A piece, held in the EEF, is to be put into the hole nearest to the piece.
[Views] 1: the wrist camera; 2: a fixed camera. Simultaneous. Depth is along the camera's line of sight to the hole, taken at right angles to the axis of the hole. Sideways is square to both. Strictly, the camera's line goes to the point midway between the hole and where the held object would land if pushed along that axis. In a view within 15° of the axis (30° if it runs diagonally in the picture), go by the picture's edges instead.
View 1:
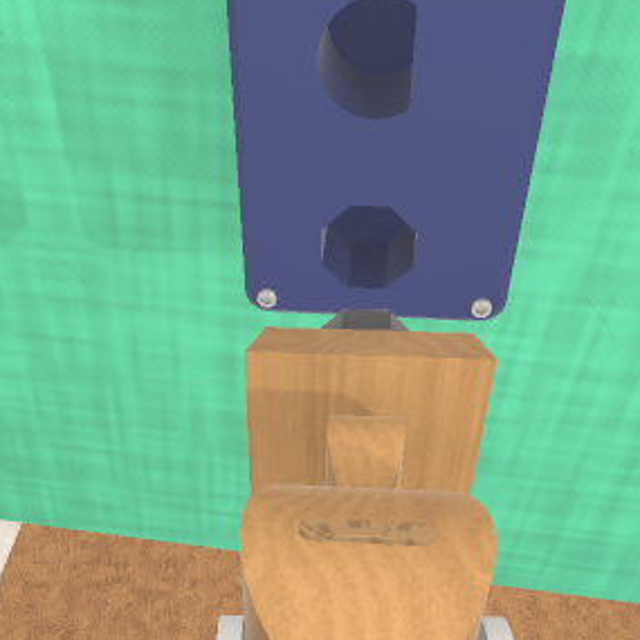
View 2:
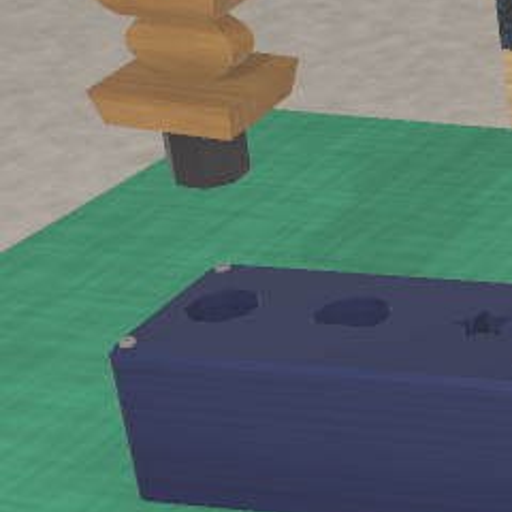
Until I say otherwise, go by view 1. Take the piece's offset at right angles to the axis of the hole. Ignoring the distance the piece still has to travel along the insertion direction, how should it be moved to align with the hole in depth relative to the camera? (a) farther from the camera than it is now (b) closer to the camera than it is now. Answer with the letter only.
a
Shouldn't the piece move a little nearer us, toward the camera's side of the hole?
No
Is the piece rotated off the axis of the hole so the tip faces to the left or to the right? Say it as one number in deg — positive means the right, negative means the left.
-3.0
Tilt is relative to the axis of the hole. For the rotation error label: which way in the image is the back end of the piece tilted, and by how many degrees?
Right, 3.0°
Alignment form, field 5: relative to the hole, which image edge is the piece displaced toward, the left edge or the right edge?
Right edge
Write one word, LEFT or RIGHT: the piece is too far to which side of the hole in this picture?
RIGHT
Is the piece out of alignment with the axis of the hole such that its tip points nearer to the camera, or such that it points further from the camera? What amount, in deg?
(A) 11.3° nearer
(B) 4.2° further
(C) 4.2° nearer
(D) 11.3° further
B
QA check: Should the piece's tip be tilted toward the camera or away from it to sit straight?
The tip should be tilted 4.2° toward the camera.
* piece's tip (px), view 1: (363, 354)
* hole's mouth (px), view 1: (367, 248)
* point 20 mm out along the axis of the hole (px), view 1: (361, 303)
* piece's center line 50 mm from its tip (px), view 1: (359, 554)
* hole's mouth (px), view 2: (223, 305)
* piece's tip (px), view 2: (210, 172)
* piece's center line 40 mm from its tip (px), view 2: (189, 39)
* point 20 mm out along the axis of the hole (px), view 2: (211, 242)
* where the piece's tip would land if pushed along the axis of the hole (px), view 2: (235, 309)
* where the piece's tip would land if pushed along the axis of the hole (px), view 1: (376, 229)
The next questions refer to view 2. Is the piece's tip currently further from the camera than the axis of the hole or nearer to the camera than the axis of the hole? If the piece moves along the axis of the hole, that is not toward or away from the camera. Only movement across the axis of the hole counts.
nearer
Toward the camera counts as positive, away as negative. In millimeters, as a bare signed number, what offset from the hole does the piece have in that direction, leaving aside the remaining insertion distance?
4.1
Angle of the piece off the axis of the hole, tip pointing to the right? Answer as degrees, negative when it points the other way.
-1.5
